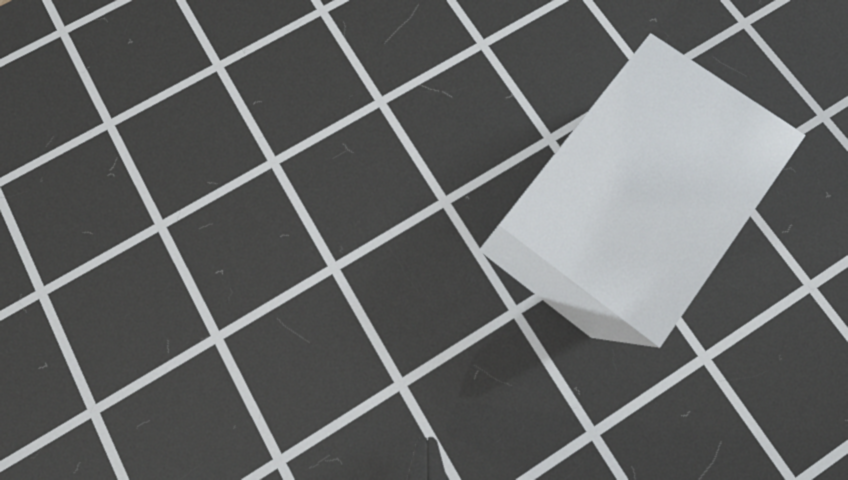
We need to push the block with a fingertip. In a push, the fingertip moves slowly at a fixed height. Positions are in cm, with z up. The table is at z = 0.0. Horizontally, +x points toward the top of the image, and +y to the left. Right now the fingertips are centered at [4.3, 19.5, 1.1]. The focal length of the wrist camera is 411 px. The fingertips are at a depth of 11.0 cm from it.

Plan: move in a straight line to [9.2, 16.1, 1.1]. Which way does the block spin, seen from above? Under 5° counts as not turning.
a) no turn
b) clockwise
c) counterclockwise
a
